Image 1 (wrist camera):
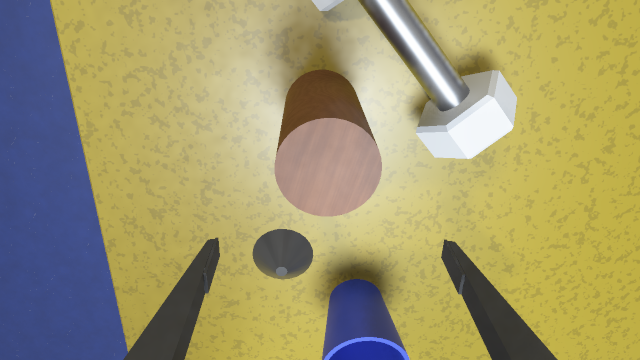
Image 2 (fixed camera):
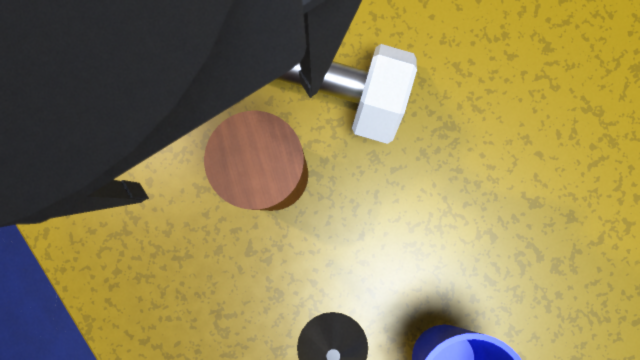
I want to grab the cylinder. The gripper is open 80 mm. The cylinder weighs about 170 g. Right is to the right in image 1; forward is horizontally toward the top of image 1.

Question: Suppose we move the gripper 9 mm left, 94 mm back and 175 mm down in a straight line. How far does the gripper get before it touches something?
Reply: All the way
